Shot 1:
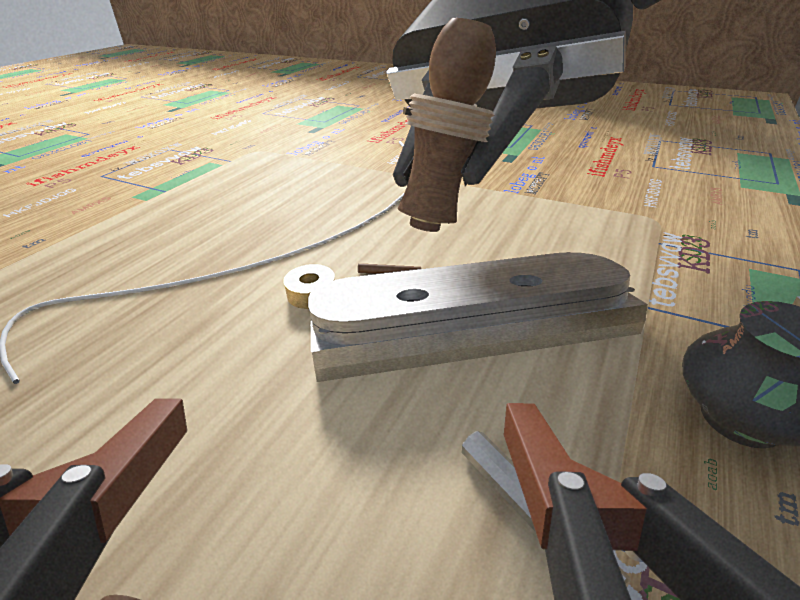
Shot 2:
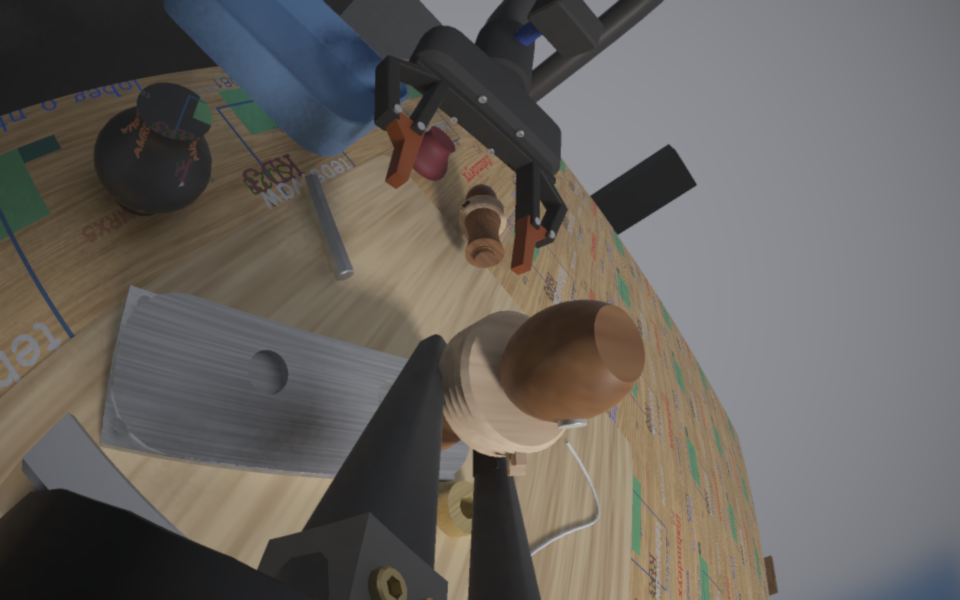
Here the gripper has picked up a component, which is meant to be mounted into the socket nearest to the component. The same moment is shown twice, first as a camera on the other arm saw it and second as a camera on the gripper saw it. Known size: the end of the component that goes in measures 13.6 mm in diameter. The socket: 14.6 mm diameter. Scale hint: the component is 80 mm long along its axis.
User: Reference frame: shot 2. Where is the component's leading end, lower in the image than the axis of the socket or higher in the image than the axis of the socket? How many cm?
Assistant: Lower, 0.7 cm

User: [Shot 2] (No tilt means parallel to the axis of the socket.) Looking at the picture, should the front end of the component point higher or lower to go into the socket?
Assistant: higher

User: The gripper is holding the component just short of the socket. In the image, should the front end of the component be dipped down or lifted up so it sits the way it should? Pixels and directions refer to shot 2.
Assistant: up

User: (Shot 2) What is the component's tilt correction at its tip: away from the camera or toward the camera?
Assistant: The tip needs 15° toward the camera.

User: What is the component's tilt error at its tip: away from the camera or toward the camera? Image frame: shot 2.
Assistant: The tip is off by 15° away from the camera.

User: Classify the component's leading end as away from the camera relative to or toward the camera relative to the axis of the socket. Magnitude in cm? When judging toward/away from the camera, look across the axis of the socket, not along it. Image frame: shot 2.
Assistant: Toward, 1.1 cm

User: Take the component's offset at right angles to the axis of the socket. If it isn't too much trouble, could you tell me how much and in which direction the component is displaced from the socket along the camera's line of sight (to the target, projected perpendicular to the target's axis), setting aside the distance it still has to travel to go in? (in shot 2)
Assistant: 11 mm toward the camera
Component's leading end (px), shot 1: (424,227)
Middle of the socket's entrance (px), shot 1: (412,295)
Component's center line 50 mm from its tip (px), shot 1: (452,106)
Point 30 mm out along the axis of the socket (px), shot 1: (408,228)
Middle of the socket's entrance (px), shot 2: (393,398)
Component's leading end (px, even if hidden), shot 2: (423,413)
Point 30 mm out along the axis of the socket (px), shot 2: (448,387)
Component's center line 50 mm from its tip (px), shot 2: (522,379)
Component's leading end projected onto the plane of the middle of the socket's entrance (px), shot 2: (374,420)
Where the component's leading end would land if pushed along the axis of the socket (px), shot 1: (426,284)

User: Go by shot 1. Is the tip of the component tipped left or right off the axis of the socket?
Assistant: Left

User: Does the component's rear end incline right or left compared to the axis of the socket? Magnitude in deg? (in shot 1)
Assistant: Right, 15 deg
